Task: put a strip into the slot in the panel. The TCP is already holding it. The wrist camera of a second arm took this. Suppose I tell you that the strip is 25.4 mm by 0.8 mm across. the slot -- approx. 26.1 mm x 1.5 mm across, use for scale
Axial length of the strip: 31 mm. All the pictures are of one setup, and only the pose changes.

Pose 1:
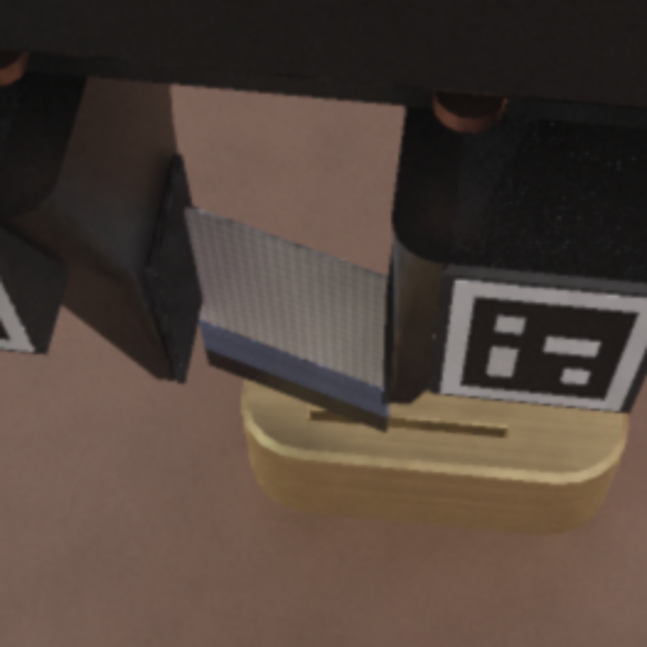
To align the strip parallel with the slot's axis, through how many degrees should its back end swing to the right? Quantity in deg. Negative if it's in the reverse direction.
-1

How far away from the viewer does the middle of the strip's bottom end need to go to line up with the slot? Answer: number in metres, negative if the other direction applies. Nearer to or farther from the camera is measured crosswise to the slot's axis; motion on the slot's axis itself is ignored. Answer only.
-0.0021

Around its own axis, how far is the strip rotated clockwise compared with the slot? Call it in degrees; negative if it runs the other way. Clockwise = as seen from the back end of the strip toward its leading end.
17

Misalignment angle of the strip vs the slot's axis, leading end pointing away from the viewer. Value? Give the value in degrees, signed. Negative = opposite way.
3

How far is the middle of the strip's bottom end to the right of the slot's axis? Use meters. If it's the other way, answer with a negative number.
-0.0143

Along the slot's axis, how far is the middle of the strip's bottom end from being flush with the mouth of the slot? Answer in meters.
0.0036 m

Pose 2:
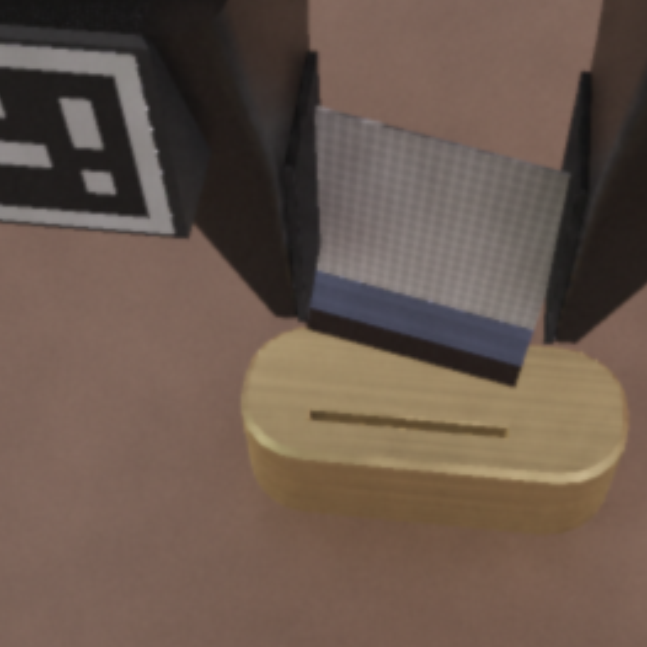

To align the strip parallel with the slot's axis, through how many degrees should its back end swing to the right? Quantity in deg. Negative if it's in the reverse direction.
-5

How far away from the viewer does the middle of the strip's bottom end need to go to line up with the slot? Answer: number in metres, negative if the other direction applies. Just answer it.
0.0024

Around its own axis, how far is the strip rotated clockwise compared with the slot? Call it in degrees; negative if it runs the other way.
10

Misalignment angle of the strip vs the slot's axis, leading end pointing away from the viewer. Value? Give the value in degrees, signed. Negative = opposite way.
-3

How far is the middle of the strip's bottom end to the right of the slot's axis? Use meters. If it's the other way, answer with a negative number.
-0.0001

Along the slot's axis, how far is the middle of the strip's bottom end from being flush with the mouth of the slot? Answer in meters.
0.0174 m

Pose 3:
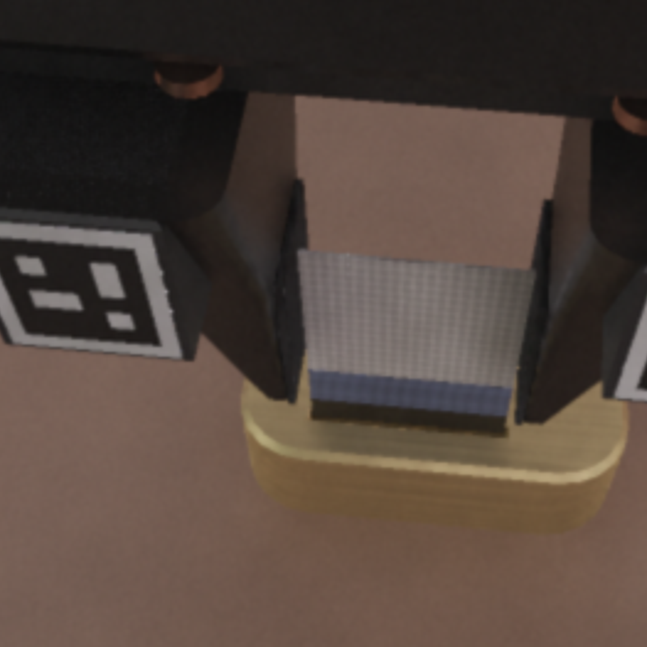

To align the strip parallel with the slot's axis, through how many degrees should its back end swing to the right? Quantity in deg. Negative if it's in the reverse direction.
0

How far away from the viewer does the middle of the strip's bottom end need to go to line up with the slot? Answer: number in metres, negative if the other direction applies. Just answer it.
0.0000

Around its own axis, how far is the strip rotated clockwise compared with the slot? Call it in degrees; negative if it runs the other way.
0

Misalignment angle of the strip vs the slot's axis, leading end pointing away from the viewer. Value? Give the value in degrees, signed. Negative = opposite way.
0

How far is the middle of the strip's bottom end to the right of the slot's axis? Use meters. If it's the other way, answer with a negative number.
0.0000

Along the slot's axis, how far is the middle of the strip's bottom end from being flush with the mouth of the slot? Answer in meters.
0.0001 m

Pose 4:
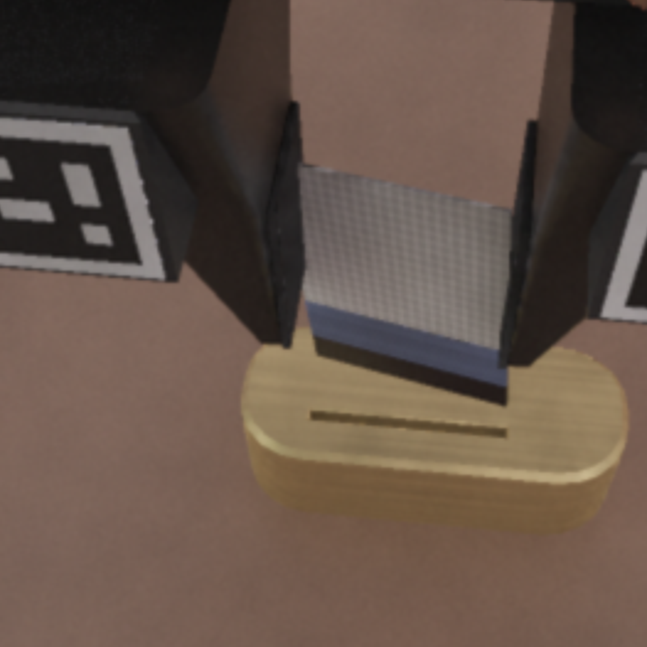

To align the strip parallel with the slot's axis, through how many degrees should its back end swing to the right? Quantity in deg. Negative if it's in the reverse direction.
6

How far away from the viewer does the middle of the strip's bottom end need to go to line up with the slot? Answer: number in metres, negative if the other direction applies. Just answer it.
-0.0001

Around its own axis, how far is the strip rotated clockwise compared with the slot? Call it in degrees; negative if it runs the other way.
17

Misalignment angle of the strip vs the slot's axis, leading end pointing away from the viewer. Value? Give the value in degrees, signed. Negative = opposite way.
-3

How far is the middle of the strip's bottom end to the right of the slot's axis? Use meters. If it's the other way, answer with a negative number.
0.0000

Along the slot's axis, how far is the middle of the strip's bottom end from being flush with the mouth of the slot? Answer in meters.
0.0096 m

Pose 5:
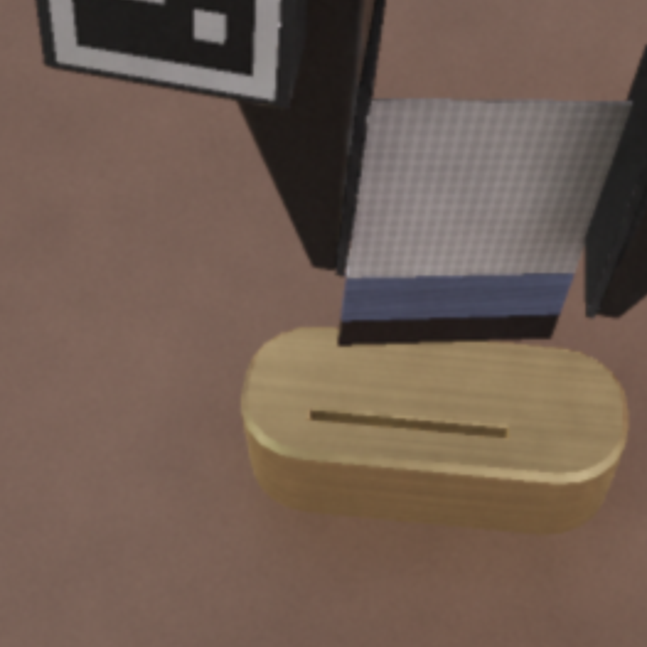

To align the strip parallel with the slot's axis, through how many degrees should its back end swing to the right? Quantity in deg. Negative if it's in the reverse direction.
-7

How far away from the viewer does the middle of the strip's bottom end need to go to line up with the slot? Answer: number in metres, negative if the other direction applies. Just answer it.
0.0015

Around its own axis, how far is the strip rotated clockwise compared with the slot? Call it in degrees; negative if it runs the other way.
-16

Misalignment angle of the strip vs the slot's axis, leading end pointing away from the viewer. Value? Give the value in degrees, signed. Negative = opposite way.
-8

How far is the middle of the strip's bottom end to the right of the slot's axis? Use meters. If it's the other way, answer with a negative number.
0.0039

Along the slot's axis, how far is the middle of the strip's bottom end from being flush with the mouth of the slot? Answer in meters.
0.0197 m

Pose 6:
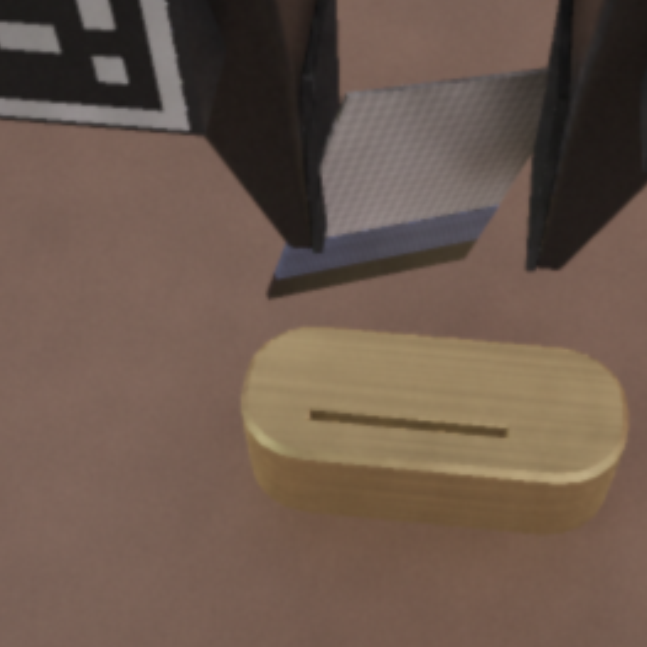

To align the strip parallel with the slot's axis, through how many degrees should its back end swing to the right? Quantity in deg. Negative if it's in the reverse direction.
-18

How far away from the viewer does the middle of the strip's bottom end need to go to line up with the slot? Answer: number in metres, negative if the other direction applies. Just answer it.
-0.0033

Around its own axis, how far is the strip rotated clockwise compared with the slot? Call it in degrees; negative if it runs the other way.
-31

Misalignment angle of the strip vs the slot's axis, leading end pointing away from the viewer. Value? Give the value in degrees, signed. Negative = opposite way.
6

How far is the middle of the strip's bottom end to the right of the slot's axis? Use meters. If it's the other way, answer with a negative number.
-0.0051

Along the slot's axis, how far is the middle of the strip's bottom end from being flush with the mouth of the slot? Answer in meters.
0.0247 m

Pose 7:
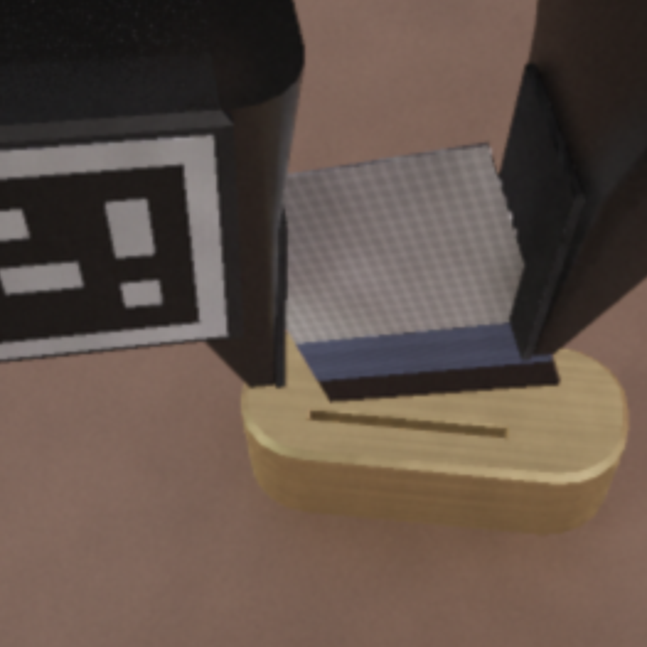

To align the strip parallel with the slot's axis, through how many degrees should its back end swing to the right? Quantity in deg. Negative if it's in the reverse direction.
19

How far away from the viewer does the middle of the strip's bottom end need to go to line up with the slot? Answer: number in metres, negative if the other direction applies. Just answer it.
0.0126

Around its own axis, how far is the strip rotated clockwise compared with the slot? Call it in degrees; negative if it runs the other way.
3

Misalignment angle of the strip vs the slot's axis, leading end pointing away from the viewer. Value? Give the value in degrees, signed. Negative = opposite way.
-2

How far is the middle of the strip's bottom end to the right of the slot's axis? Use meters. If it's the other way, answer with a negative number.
0.0036

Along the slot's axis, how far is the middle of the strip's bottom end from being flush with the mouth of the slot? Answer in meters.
0.0251 m

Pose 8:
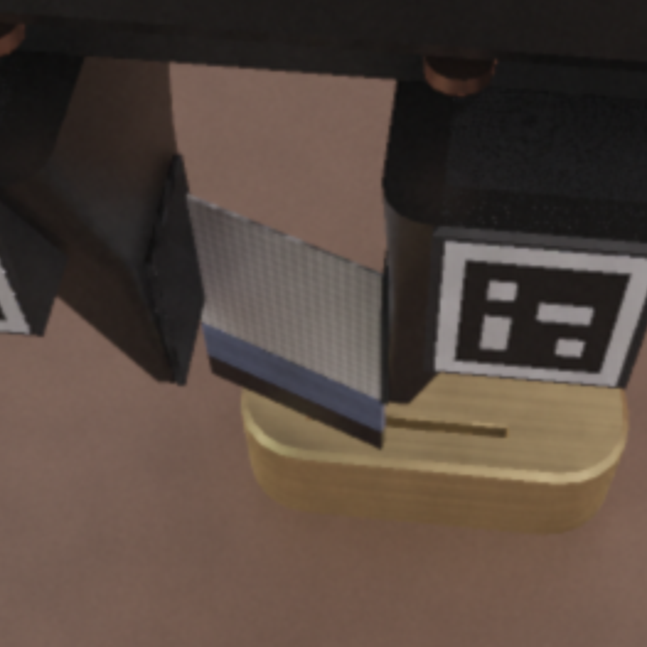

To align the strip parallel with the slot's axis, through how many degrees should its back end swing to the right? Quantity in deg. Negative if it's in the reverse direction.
0

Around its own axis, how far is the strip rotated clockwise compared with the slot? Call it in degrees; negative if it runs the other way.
22

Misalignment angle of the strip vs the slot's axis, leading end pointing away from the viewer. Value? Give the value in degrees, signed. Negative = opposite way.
-2

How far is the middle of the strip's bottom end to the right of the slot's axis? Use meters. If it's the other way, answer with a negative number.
-0.0145

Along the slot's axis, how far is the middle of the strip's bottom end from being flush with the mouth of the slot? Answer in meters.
0.0032 m
